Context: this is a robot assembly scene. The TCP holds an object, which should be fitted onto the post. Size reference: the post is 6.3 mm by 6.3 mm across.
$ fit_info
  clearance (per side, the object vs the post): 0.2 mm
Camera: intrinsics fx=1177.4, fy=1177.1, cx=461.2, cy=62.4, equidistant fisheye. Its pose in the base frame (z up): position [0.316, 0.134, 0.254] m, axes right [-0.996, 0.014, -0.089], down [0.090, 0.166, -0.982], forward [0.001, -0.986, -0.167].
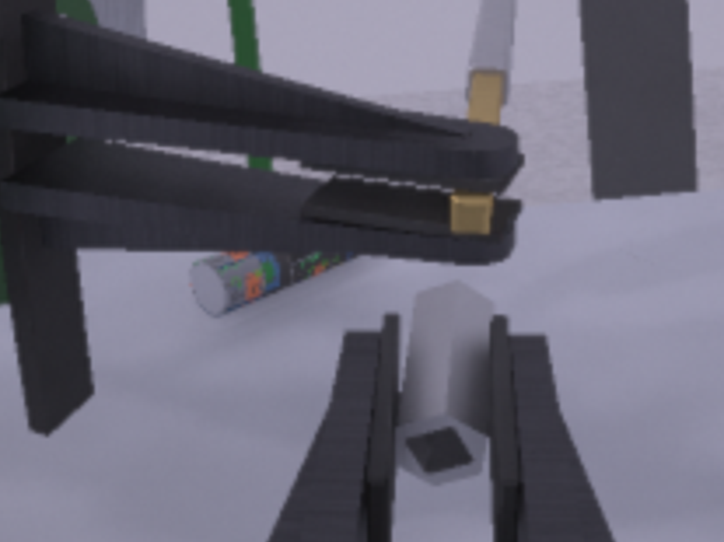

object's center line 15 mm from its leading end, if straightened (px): (445, 367)
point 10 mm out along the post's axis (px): (467, 242)
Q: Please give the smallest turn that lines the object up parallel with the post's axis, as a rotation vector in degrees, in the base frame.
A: [9, -1, 1]
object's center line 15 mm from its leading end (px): (446, 382)
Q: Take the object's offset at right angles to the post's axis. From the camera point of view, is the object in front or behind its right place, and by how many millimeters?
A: Behind, 4 mm
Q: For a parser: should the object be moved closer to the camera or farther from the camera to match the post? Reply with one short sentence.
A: It should be moved closer to the camera.
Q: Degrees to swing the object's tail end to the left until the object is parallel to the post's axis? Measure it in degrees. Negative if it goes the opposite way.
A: 1
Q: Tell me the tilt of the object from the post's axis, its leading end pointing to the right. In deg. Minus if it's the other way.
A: -1
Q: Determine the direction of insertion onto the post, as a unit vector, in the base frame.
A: [-0.08, -0.99, 0.10]
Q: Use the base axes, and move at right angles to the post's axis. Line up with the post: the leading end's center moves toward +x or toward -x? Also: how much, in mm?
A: -x, 1 mm
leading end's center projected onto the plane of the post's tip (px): (464, 236)
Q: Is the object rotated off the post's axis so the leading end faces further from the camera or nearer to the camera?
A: nearer
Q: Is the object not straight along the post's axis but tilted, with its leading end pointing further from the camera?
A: no
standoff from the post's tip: 27 mm
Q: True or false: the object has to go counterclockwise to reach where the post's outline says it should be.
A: False.
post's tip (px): (470, 217)
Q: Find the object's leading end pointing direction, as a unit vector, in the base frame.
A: [-0.09, -0.96, 0.26]
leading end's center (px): (452, 314)
